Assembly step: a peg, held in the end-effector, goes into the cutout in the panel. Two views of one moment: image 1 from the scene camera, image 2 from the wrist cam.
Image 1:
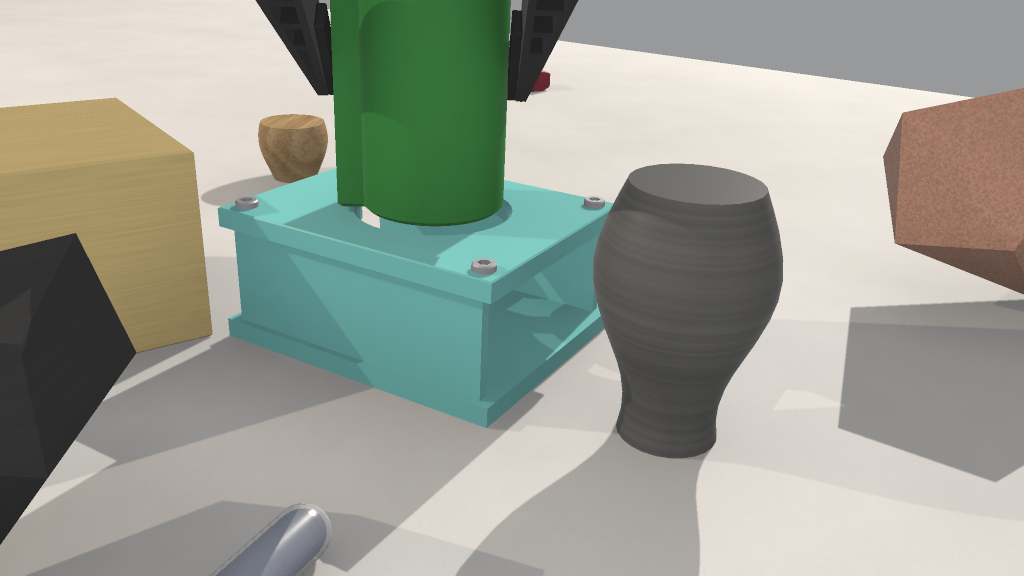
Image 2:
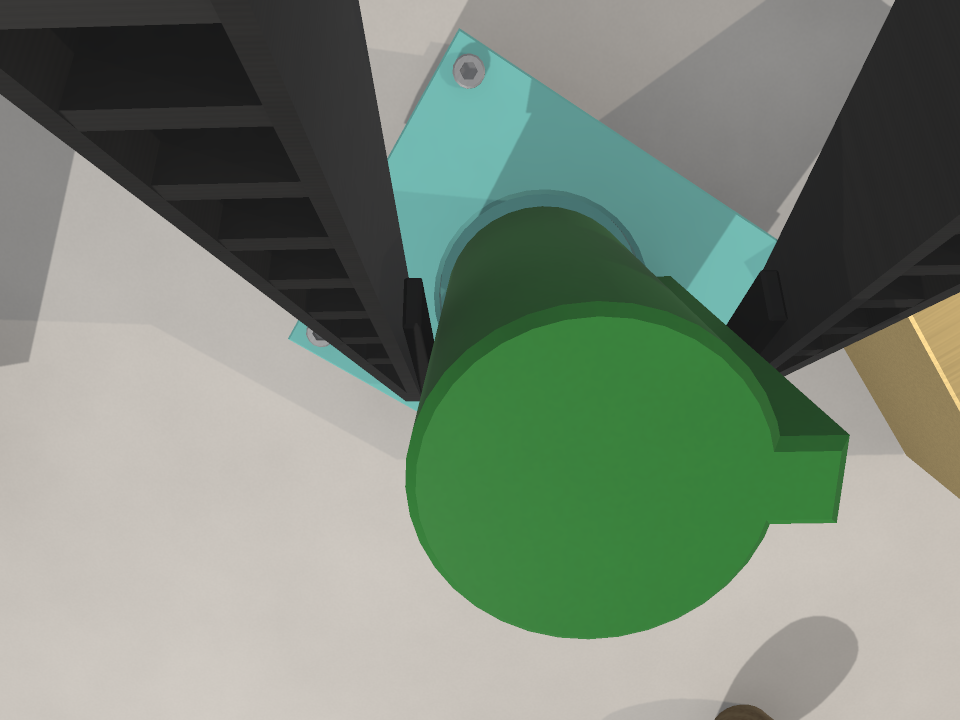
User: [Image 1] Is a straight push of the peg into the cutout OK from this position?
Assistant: Not yet. Twist the peg 33 degrees clockwise, as seen from its rear end. Then slide it straight in.
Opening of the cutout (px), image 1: [433, 207]
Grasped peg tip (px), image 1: [433, 203]
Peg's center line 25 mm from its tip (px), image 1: [433, 115]
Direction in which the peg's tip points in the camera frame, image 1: [-0.04, 0.91, 0.40]
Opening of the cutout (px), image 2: [541, 298]
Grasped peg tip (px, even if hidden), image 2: [541, 302]
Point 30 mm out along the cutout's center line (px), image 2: [553, 341]
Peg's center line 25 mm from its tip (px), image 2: [551, 336]
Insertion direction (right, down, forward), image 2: [0.01, -0.32, 0.95]
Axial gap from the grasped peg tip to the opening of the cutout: 1 mm
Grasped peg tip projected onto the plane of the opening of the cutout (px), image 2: [541, 300]
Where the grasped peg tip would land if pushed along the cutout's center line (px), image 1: [433, 207]
